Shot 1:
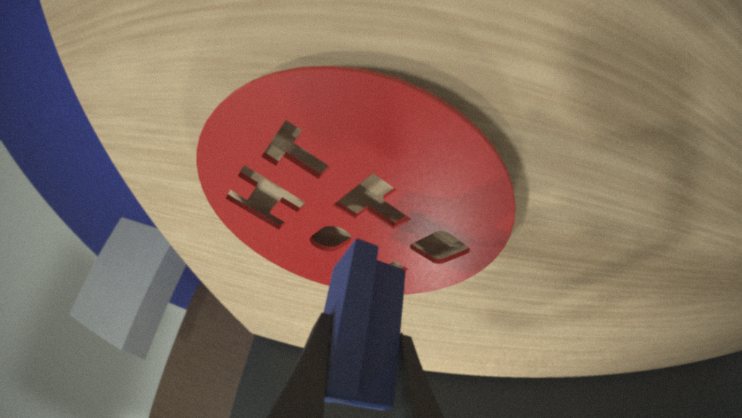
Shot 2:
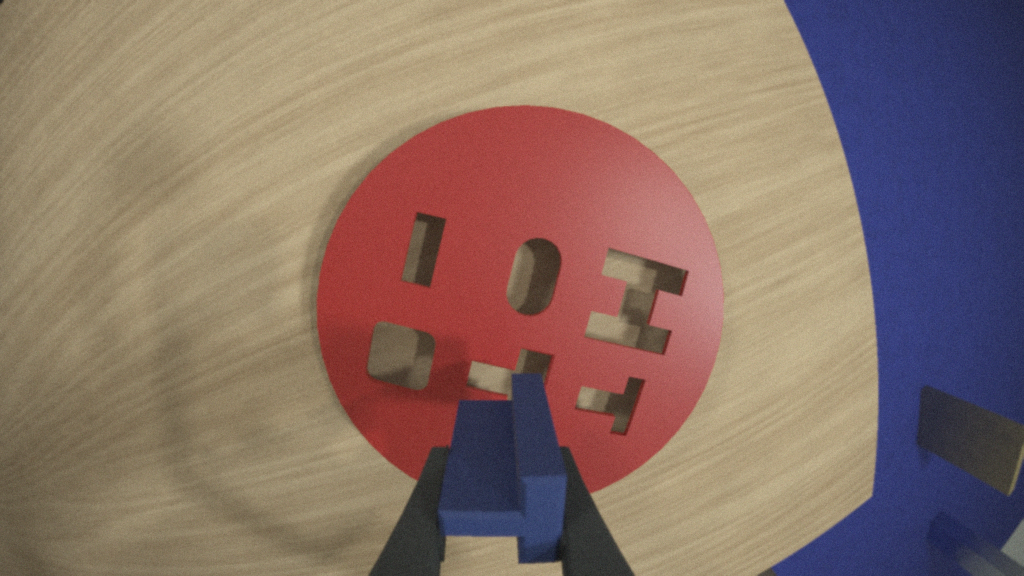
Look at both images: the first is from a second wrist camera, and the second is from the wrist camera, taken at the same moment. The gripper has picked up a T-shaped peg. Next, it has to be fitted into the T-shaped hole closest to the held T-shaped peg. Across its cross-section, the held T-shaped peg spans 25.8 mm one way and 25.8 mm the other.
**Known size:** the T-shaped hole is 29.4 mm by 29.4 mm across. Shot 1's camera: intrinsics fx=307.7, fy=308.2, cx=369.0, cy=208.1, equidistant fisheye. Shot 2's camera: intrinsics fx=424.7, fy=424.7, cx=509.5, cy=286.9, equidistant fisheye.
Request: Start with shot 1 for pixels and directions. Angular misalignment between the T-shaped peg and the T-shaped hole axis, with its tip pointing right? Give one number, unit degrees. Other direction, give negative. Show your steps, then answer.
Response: Tip at (373, 262)
50 mm back along its center line: (354, 386)
If it were straight, that would be at (348, 386)
The difference has a component of 6.6 px right
At about 2.99 px/mm, that's 6.6 / 2.99 = 2.2 mm
Its tail end leans asin(2.2 / 50) = 3° that way, so its tip points left
Answer: -3
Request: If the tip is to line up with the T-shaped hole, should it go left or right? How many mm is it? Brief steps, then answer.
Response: Tip at (373, 262), T-shaped hole at (377, 208)
Gap along the axis ≈ 26.3 mm
Pushed straight in, it lands at (383, 211)
Its miss has a component of 6.5 px right
Scale that way ≈ 2.22 px/mm
Offset = 6.5 / 2.22 = 2.9 mm
Answer: Left, 2.9 mm
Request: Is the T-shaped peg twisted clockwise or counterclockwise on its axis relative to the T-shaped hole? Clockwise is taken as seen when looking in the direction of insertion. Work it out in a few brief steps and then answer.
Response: Across its tip, its midline runs from (347, 252) to (399, 270)
Matched to the T-shaped hole, that would run from (350, 249) to (395, 273)
So it's rolled about 14° counterclockwise
Answer: Counterclockwise
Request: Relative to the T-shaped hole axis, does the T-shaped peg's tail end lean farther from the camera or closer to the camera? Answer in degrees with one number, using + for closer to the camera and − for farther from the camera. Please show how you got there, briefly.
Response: If it were straight, the T-shaped peg would be seen about 61° from end-on
It's seen about 59° from end-on
Its tail end leans 61 - 59 = 2° closer to the camera, so its tip points farther from the camera
Answer: +2
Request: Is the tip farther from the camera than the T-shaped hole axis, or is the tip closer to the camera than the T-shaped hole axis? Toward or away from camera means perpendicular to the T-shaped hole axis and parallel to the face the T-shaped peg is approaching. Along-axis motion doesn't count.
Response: Farther
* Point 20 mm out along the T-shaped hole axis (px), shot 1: (369, 245)
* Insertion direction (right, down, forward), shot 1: [0.18, -0.76, 0.62]
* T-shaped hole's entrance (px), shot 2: (506, 383)
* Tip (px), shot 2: (499, 408)
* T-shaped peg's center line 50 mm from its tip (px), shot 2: (500, 509)
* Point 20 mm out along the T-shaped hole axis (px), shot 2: (509, 403)
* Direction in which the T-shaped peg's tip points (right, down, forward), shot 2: [-0.03, -0.18, 0.98]
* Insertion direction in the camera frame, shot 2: [-0.05, -0.13, 0.99]
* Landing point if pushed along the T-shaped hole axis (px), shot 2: (497, 381)
